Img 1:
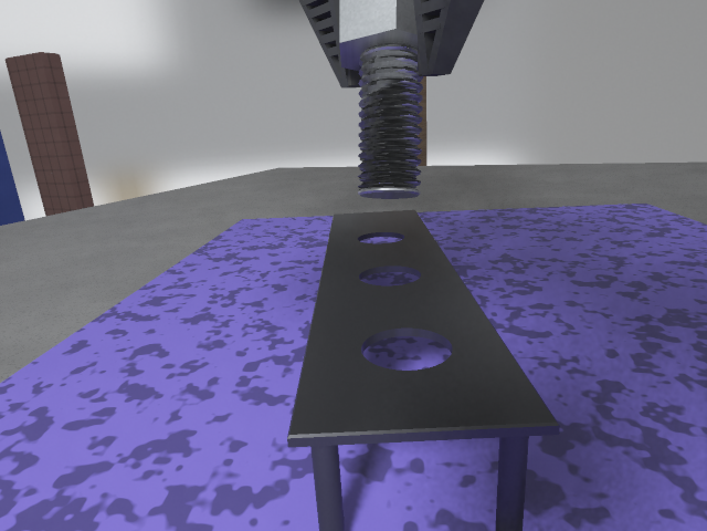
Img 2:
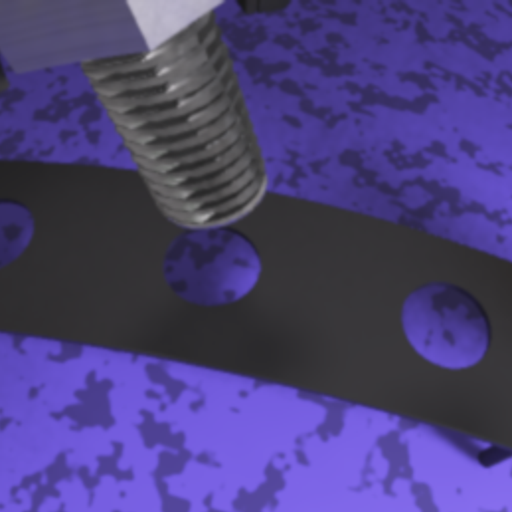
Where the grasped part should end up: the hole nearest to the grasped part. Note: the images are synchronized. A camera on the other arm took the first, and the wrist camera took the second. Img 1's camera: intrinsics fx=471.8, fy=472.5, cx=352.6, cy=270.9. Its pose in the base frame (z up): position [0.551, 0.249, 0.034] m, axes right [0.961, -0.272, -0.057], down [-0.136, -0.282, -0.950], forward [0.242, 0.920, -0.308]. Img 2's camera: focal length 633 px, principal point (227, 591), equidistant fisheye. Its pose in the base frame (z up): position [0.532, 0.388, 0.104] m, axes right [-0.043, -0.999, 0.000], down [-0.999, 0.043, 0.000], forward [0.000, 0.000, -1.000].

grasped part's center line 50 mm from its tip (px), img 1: (391, 31)
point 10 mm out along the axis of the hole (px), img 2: (210, 239)
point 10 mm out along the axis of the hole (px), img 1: (388, 245)
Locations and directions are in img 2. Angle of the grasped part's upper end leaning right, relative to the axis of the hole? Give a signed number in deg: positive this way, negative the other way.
-14
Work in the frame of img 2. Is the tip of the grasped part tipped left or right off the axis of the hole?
right
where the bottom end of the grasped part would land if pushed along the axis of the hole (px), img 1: (391, 275)
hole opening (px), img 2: (211, 263)
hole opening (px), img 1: (389, 275)
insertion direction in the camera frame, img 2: [0.00, 0.00, 1.00]
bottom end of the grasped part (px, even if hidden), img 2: (213, 190)
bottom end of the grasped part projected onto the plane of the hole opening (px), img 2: (216, 261)
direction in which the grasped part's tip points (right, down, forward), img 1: [-0.01, 1.00, 0.04]
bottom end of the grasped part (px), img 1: (389, 195)
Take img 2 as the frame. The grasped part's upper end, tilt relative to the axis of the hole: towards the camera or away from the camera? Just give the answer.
away
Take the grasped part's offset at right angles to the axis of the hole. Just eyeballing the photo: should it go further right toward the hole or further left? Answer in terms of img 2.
It should go further left.
